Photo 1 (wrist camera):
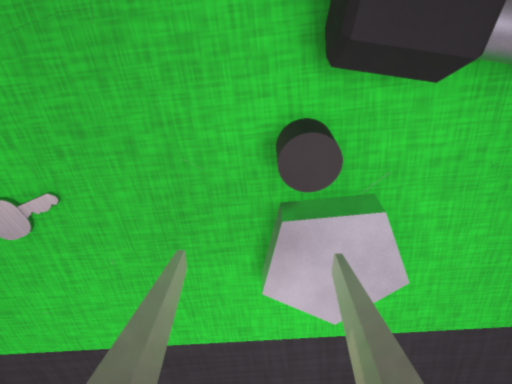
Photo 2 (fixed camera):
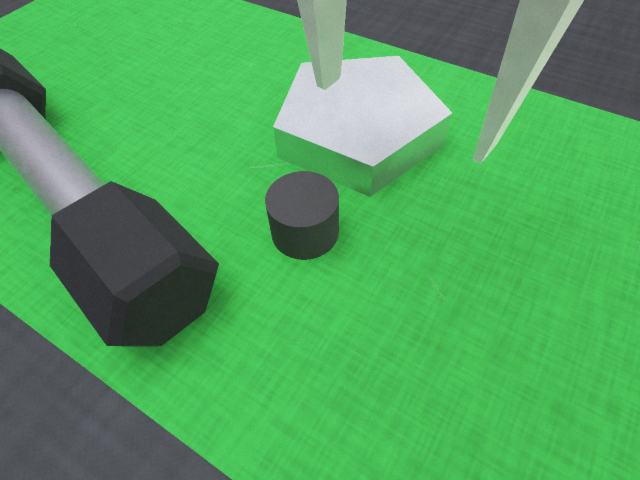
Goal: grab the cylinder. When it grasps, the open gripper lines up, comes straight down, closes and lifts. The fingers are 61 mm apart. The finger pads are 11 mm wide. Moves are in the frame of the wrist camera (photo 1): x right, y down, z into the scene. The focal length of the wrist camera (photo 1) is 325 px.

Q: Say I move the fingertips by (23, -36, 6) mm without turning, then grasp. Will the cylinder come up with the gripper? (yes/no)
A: no
